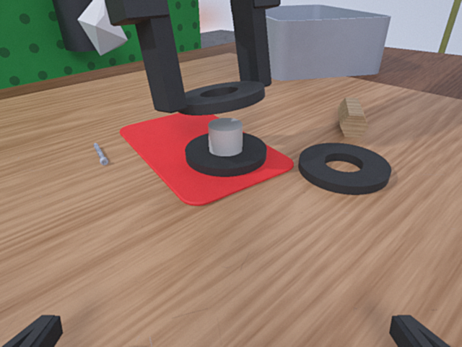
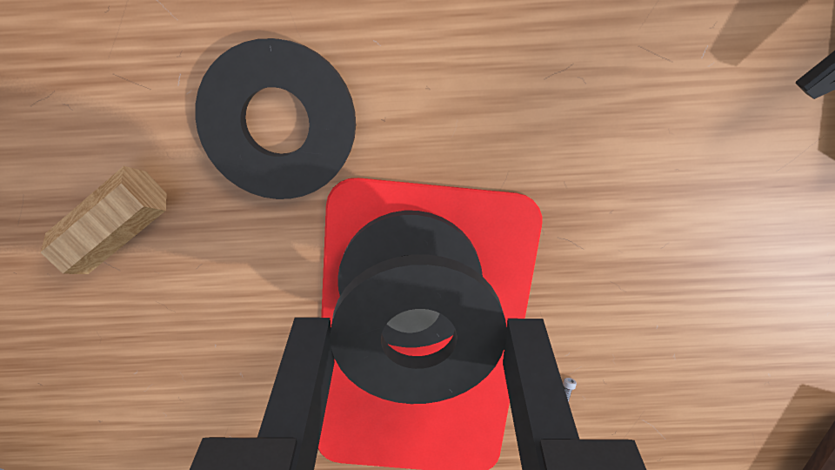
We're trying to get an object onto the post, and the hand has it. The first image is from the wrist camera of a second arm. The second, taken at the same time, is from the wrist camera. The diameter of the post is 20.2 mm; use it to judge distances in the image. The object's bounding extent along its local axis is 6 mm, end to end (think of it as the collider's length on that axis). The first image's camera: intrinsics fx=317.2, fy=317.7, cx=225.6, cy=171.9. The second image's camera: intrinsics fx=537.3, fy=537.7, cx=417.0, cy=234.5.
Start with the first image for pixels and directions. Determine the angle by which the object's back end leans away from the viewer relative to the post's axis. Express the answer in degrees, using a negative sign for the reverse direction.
+5.7

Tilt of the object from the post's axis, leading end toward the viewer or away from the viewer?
toward

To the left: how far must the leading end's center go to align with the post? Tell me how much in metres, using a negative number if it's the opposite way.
-0.0024

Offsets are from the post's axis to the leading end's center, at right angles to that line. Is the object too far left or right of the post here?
left

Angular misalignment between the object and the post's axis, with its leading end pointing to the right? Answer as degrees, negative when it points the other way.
+7.7

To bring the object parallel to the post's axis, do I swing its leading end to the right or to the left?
left

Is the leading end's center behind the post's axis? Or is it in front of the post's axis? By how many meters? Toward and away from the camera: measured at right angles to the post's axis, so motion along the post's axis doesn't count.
in front, 0.0015 m
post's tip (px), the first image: (225, 124)
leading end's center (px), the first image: (220, 101)
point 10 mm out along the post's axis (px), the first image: (224, 107)
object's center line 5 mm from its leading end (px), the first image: (219, 92)
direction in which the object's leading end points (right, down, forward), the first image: [0.15, 0.89, 0.43]
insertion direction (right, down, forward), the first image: [0.02, 0.85, 0.52]
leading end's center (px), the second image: (418, 327)
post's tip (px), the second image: (409, 304)
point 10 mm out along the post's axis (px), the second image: (408, 319)
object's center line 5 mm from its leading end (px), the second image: (418, 338)
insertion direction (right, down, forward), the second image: [0.00, -0.33, 0.94]
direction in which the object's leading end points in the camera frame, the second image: [-0.04, -0.48, 0.88]
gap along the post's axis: 0.0141 m
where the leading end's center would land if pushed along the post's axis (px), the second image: (418, 305)
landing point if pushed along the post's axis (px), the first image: (221, 125)

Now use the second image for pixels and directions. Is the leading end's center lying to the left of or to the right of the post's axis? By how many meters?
right, 0.0028 m
